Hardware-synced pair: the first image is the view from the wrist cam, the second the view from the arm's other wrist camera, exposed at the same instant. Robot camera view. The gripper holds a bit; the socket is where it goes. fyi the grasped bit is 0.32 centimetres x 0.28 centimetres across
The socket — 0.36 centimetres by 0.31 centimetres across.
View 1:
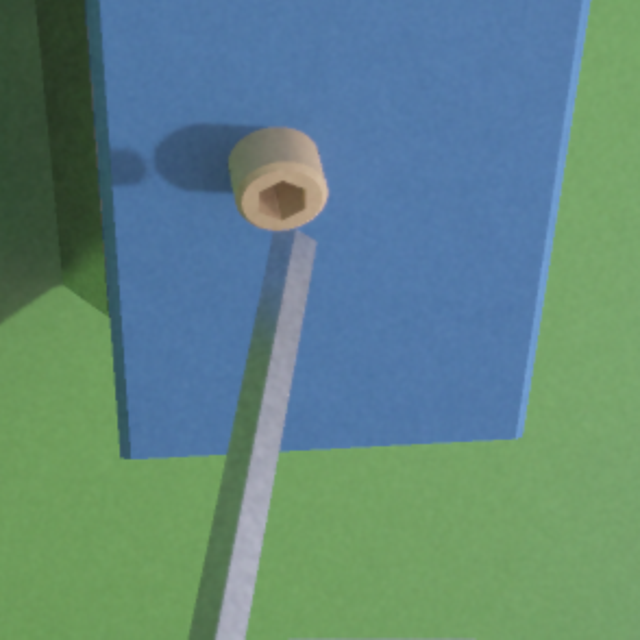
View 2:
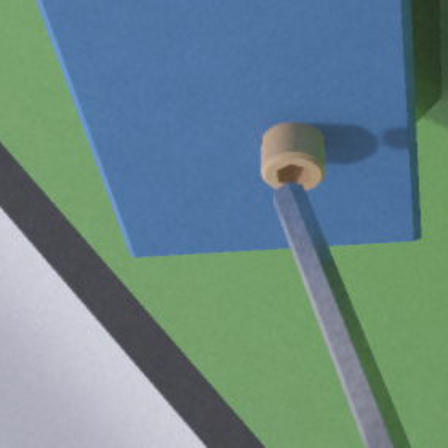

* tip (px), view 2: (287, 192)
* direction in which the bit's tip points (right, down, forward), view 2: [-0.29, -0.53, 0.80]
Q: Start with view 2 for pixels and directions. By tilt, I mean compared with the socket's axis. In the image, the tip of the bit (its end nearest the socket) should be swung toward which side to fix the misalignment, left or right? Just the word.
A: right
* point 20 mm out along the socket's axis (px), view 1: (337, 448)
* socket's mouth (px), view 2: (293, 175)
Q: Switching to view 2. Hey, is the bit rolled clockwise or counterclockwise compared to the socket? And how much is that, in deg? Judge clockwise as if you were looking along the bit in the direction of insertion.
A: clockwise, 5°
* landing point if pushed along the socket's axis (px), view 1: (287, 213)
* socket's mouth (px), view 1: (282, 200)
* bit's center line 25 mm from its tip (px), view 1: (223, 604)
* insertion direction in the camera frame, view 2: [0.00, -0.67, 0.74]
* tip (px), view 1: (294, 242)
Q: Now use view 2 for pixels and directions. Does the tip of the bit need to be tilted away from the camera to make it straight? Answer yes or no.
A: no
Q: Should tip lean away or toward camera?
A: toward
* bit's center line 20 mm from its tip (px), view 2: (359, 374)
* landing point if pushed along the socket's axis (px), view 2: (288, 168)
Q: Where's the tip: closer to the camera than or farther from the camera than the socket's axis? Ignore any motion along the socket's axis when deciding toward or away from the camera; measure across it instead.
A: closer
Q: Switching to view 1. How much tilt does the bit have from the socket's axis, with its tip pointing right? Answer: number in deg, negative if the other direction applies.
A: 18
